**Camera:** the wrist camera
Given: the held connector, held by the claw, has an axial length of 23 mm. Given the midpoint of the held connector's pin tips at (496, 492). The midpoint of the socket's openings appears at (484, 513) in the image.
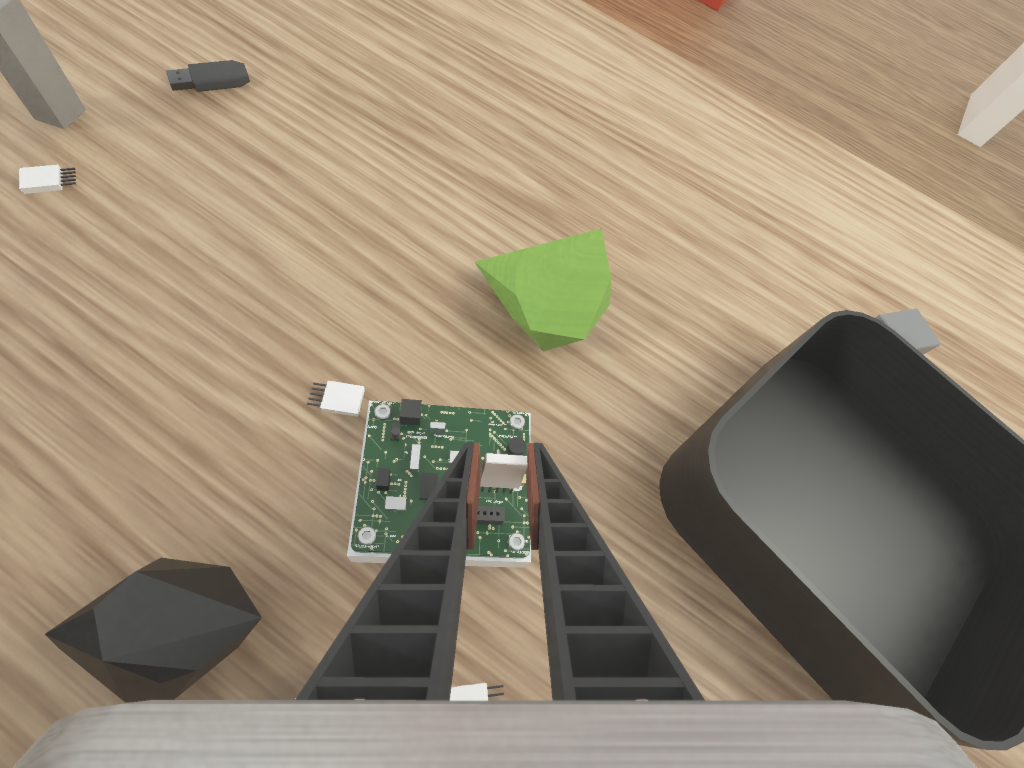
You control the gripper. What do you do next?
Tilt the held connector's top 13° toward the bottom of the picture, pivoting on its lower end. Shift the held connector 2 mm left and 3 mm toward the bottom of the picture. Then push it straight in.
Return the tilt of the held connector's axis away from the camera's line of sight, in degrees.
29
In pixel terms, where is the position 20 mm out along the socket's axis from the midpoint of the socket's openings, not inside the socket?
(491, 500)
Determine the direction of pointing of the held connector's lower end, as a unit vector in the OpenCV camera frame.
[-0.18, 0.62, 0.76]
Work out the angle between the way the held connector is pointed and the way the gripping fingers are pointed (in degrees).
58
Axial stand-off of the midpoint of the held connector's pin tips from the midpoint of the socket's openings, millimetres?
Can't tell exactly from nearly end-on: about 8 to 30 mm. A look from the side would settle it.
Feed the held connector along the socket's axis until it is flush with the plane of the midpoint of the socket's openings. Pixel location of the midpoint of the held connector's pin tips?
(489, 504)
